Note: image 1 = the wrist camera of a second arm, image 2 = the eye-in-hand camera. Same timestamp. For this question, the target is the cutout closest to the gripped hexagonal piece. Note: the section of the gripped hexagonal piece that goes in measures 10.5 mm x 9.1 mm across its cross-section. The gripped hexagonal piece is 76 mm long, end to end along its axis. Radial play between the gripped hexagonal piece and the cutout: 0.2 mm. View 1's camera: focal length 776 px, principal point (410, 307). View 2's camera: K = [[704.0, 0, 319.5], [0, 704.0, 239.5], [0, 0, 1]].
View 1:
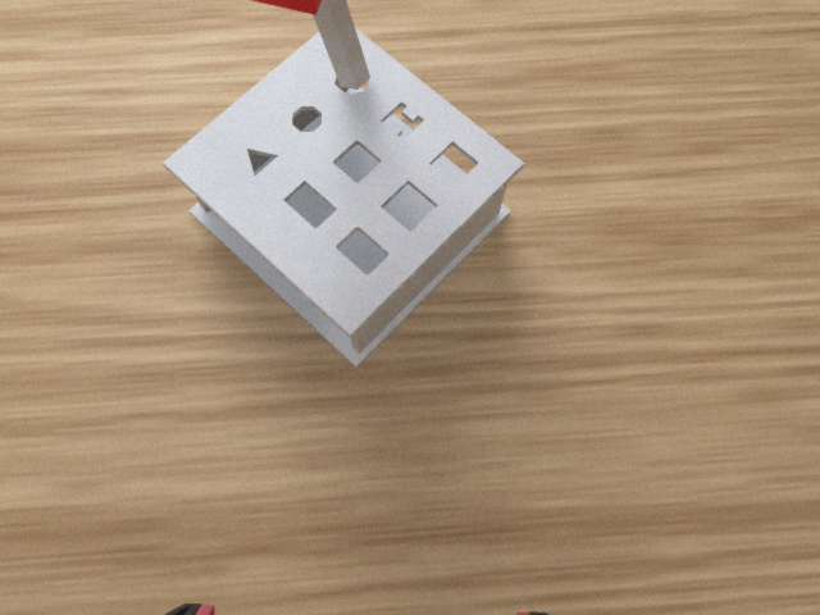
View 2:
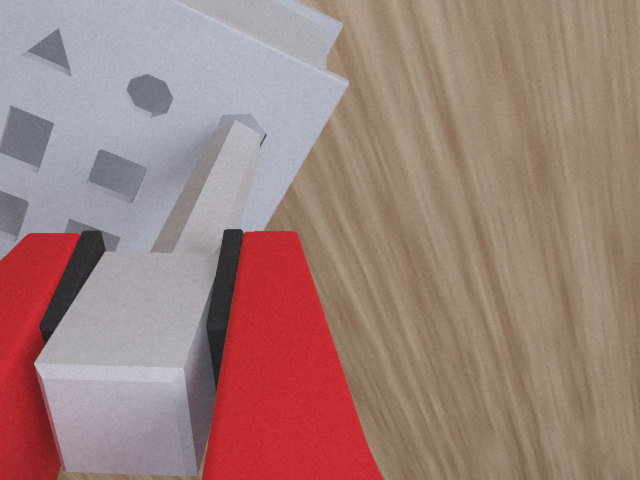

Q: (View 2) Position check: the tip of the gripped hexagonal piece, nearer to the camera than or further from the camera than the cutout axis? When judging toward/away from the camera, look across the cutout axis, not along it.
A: further
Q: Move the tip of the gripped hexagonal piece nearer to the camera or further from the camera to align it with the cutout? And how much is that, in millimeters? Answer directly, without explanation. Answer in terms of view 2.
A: nearer, 0.6 mm
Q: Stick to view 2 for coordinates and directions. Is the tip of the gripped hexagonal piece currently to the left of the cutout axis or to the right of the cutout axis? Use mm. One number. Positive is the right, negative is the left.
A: -0.2
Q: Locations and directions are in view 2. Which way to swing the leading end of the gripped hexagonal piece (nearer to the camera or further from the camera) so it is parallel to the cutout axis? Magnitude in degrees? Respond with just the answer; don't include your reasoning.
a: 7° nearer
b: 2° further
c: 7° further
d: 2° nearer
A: a
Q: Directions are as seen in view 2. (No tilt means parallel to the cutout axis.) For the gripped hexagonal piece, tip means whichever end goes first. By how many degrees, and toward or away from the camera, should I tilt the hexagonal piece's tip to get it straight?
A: 7 degrees, toward the camera.
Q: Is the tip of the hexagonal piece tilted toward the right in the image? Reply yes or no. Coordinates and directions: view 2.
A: yes
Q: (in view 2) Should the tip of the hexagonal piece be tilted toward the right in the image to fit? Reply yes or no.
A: no
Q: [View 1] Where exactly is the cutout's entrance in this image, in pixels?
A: (352, 79)
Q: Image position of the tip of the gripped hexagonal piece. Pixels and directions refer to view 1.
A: (353, 75)
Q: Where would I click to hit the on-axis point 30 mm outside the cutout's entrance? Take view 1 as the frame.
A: (346, 9)
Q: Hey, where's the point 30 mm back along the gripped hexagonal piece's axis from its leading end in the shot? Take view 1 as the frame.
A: (329, 6)
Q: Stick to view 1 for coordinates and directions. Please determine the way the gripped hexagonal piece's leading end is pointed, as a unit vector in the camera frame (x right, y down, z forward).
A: [0.13, 0.30, 0.95]
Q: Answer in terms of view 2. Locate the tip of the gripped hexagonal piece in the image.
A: (236, 145)
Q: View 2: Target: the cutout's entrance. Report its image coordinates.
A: (239, 136)
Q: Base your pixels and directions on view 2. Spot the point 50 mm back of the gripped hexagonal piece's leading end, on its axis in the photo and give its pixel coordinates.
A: (176, 287)
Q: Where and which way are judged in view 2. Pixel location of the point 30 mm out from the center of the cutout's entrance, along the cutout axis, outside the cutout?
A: (224, 226)
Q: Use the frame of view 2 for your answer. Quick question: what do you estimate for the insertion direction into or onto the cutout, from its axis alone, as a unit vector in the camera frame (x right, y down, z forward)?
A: [-0.01, -0.61, 0.79]
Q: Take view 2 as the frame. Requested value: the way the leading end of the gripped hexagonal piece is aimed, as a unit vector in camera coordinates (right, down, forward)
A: [0.06, -0.49, 0.87]
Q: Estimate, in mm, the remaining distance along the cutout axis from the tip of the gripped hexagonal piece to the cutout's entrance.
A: 2.8 mm
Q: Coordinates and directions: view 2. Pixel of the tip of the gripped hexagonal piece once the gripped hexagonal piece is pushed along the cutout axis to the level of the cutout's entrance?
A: (238, 138)
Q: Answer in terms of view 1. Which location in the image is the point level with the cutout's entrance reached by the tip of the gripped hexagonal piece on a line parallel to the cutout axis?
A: (354, 80)
